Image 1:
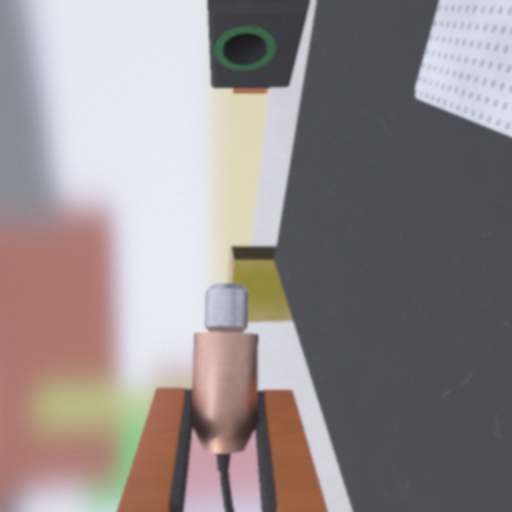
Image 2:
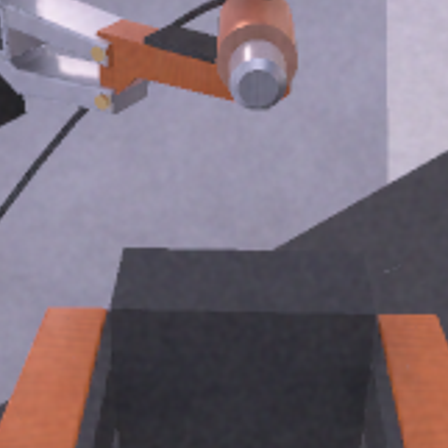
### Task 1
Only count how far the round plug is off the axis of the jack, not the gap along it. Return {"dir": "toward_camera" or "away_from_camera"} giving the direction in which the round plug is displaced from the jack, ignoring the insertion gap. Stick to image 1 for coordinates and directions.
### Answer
{"dir": "away_from_camera"}
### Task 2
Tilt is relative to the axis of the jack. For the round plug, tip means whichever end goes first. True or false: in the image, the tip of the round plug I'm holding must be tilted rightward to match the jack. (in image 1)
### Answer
False
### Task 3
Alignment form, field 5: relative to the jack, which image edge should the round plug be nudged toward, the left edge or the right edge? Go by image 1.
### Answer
Right edge
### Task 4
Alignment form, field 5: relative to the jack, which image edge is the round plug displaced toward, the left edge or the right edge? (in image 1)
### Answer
Left edge
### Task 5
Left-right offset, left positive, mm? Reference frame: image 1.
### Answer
6.9 mm
